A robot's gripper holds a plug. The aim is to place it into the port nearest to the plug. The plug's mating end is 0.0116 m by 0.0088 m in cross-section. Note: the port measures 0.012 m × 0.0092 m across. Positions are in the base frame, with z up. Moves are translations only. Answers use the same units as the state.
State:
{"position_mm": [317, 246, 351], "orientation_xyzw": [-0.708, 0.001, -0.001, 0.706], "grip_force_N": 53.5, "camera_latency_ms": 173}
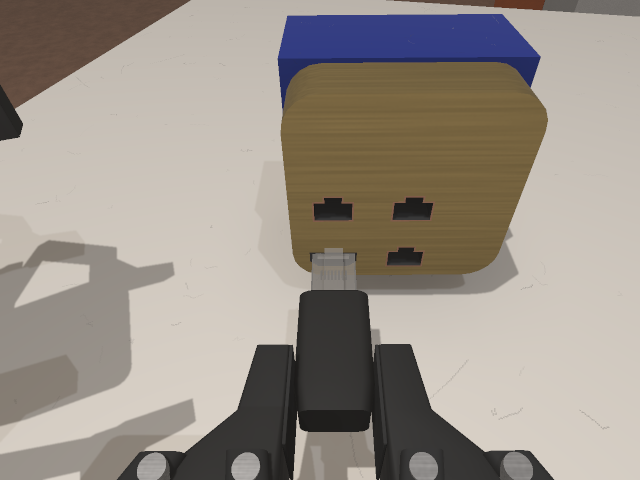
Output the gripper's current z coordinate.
351 mm
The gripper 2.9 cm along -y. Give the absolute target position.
[317, 217, 351]
